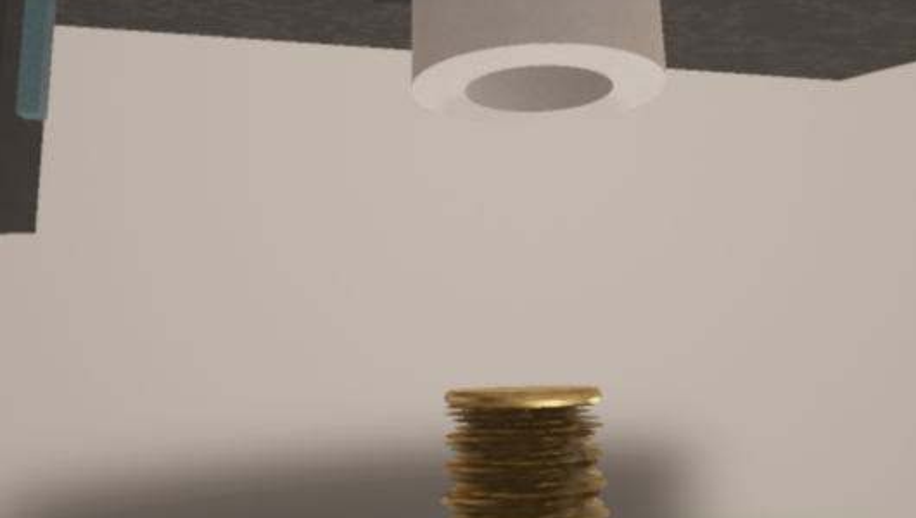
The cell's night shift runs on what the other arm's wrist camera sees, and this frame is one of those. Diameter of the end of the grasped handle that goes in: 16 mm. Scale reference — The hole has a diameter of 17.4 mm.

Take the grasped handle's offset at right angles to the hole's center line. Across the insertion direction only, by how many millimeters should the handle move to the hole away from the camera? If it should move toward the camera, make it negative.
+5.2 mm
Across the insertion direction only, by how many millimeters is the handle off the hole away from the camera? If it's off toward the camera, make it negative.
-5.2 mm
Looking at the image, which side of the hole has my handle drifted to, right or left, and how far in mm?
Left, 2.9 mm
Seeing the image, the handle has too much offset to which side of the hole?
The left
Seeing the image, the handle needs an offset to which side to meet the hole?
The right
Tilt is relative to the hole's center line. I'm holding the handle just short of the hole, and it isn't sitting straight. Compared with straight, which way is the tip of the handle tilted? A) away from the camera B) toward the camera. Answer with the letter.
A
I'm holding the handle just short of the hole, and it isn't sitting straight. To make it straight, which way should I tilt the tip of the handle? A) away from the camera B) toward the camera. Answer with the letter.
B
